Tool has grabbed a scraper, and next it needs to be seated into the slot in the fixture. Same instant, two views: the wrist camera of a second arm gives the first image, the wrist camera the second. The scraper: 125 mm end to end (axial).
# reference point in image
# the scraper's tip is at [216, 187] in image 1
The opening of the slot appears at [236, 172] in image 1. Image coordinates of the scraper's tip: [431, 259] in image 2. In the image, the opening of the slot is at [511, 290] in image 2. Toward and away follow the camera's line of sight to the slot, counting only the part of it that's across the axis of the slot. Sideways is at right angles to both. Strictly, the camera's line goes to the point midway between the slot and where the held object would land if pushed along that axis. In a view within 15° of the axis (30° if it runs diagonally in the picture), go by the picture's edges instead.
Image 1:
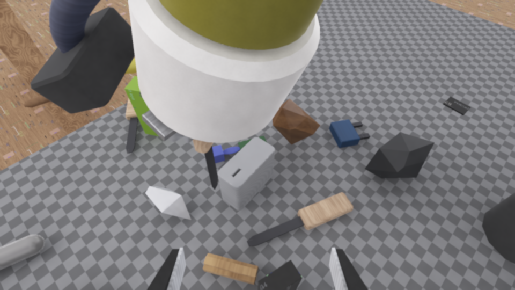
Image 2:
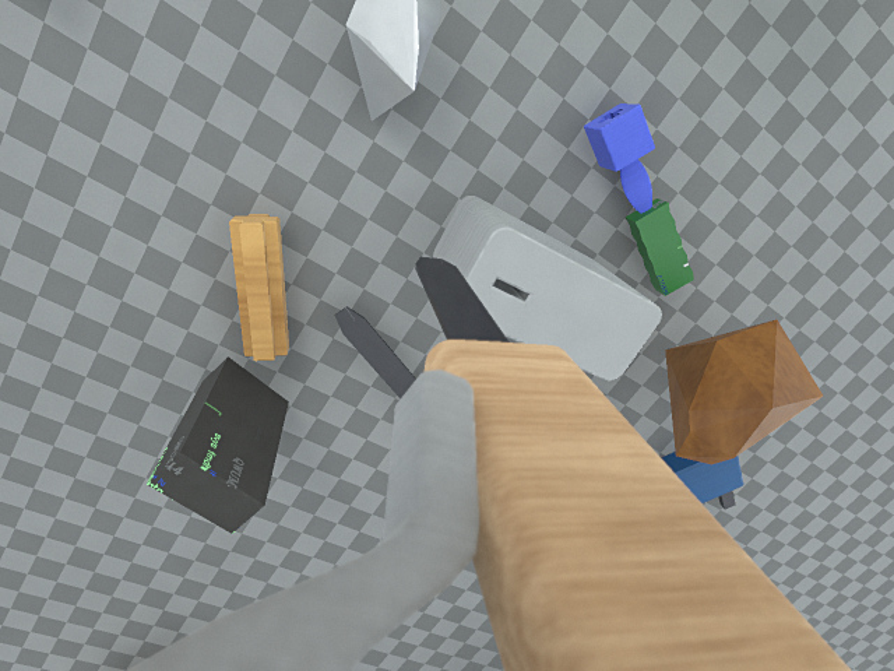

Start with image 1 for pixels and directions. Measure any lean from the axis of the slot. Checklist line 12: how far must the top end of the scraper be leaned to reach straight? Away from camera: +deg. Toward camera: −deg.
-2°
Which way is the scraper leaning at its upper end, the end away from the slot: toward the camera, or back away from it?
Back away from it
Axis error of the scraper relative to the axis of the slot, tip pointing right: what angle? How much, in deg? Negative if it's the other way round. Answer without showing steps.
0
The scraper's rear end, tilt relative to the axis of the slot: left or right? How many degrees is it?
0°
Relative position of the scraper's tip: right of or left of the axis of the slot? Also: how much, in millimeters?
left, 22 mm
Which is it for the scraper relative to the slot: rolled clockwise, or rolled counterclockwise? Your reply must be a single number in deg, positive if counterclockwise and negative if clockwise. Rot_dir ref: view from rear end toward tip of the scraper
+20
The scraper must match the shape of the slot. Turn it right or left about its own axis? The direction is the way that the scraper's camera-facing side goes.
left
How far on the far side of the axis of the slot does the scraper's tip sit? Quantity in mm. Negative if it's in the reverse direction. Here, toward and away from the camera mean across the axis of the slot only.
-19
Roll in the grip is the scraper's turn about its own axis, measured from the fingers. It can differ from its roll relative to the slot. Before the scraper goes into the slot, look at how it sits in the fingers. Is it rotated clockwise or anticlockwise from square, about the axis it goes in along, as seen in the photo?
It's rotated anticlockwise from square.
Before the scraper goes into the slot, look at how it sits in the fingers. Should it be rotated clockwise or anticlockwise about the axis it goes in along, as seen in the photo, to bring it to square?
It should be rotated clockwise.
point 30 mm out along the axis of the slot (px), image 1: [234, 155]
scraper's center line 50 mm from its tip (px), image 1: [209, 154]
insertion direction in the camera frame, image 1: [-0.01, 0.62, 0.78]
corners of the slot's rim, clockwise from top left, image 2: [497, 279], [530, 294], [525, 302], [492, 286]
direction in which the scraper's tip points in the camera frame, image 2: [-0.18, -0.40, 0.90]
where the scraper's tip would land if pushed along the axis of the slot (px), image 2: [427, 249]
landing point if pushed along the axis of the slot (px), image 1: [217, 191]
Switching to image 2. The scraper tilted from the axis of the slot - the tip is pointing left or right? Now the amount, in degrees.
left, 2°
